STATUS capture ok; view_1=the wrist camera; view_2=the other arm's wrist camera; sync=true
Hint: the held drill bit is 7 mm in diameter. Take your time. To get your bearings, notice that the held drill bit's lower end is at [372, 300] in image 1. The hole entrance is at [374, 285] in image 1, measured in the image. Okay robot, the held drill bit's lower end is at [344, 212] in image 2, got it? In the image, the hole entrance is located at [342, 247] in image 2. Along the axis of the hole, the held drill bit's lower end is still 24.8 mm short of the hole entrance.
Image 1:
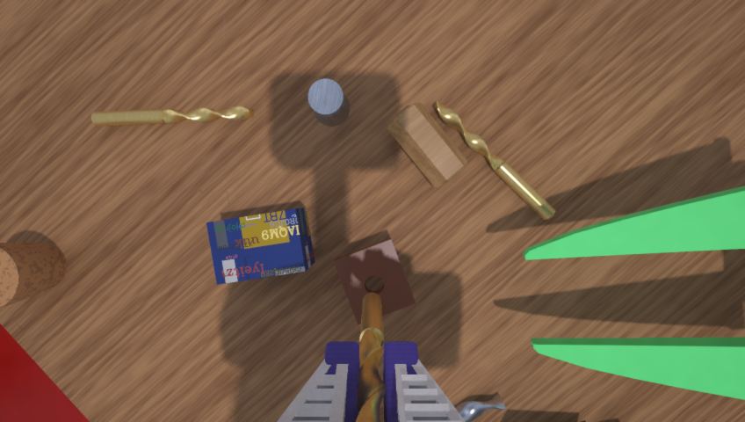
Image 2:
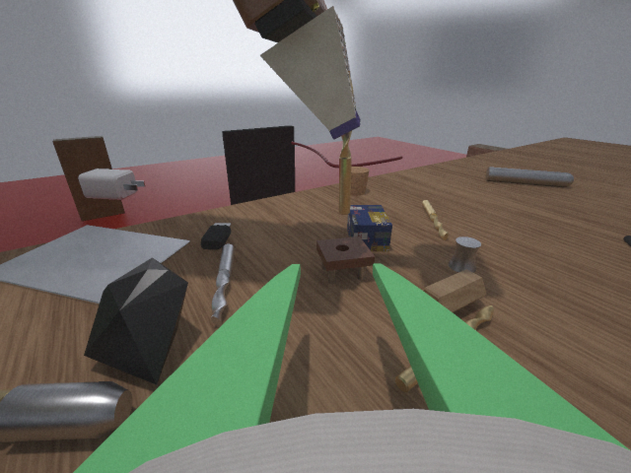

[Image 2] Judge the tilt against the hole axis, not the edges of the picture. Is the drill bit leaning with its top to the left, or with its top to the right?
Top to the left

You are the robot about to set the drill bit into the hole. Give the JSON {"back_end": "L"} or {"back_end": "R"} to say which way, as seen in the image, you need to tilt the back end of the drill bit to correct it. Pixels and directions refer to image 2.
{"back_end": "R"}
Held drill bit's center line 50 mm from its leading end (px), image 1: [371, 366]
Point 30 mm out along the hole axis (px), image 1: [372, 304]
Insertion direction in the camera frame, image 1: [0.02, -0.03, 1.00]
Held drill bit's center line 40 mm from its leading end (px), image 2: [345, 147]
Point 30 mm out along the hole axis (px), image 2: [344, 205]
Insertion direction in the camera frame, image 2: [0.00, 0.89, 0.45]
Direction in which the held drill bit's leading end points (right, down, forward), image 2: [0.04, 0.88, 0.46]
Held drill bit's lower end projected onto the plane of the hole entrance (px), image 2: [342, 247]
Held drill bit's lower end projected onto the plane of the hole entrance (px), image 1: [373, 285]

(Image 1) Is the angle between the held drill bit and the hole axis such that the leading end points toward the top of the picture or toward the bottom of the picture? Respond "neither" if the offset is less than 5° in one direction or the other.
neither

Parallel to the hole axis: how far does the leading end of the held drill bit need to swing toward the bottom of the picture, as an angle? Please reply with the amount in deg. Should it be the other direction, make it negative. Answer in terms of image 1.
+2

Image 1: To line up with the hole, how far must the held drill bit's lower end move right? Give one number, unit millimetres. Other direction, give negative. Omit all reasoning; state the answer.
+0.4
